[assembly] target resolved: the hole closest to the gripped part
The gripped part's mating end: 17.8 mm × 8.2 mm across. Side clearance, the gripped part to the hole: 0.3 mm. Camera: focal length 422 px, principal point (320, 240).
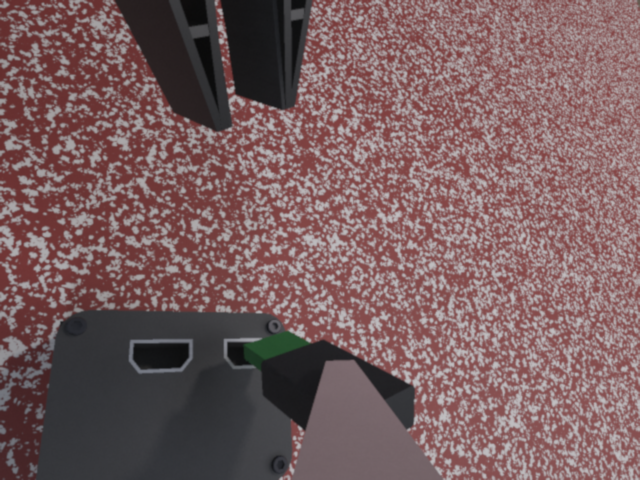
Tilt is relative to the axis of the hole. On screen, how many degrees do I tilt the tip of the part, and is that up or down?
29°, down
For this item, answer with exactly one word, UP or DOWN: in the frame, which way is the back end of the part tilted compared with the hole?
DOWN
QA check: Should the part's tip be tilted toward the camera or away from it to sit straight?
The tip should be tilted 3° away from the camera.
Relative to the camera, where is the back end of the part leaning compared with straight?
Away from the camera
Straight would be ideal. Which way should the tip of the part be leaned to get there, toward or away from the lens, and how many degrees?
Away from the lens, 3°
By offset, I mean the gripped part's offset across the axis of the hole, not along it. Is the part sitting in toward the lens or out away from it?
out
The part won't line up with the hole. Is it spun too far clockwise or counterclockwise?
It's spun 15° too far counterclockwise.
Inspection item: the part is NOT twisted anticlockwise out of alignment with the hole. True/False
False
